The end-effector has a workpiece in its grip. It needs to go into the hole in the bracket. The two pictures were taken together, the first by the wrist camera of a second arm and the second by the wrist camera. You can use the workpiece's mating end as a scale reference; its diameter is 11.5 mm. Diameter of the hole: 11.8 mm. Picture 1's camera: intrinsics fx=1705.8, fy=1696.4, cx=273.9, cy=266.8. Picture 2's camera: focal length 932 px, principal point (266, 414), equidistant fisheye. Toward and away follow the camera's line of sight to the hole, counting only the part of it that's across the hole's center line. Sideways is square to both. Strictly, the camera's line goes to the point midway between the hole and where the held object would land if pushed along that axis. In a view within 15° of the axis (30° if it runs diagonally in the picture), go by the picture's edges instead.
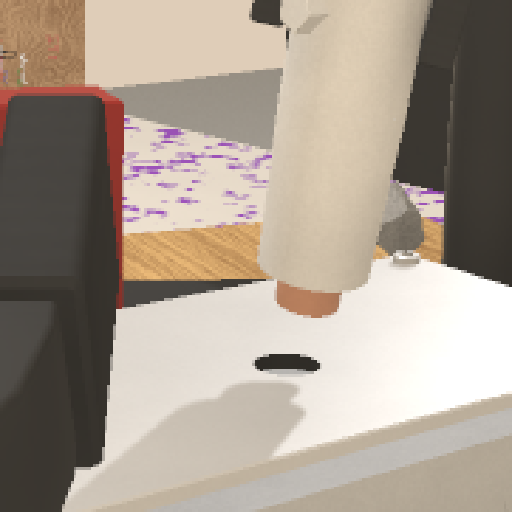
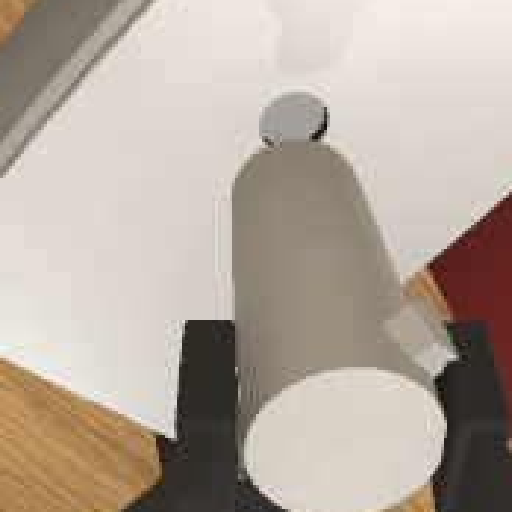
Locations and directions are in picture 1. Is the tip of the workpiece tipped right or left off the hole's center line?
Left
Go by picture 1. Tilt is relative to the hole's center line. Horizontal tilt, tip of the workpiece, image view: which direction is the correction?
Right
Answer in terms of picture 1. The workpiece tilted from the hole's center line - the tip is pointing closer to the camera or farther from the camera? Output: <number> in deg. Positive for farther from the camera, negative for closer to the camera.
+7
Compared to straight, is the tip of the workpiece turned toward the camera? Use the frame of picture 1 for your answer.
No
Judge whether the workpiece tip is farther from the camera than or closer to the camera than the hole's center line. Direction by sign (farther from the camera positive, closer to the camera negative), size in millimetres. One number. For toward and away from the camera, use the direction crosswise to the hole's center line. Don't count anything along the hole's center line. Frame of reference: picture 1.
+4
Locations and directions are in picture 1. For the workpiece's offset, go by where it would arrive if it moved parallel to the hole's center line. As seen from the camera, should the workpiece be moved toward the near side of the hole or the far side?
near
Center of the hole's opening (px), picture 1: (287, 364)
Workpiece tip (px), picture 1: (306, 303)
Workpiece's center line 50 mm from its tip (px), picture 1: (355, 31)
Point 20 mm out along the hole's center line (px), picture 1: (290, 255)
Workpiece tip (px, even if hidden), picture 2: (291, 176)
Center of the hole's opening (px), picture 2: (294, 123)
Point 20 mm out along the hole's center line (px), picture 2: (325, 188)
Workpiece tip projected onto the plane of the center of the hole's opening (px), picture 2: (277, 144)
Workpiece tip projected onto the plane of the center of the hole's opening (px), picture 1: (304, 358)
